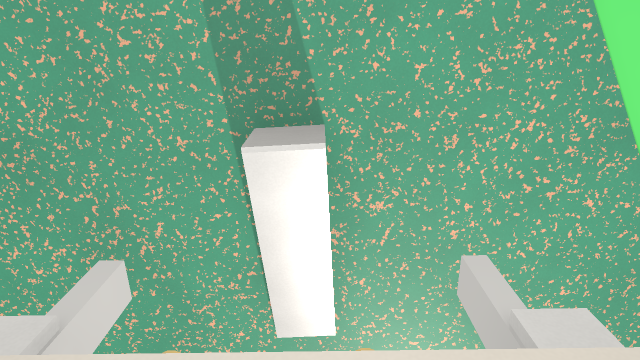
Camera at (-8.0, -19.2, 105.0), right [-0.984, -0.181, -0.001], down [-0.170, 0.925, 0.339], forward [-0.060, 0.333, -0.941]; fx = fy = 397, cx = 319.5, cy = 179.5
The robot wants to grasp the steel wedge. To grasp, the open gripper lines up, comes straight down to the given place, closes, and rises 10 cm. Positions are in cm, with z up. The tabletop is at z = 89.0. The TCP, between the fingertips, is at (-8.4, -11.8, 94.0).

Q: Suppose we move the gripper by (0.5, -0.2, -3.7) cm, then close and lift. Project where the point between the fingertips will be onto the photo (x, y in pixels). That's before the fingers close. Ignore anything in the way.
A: (287, 218)

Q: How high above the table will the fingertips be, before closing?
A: 1.3 cm

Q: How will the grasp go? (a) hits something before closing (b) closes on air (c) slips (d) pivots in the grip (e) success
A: e
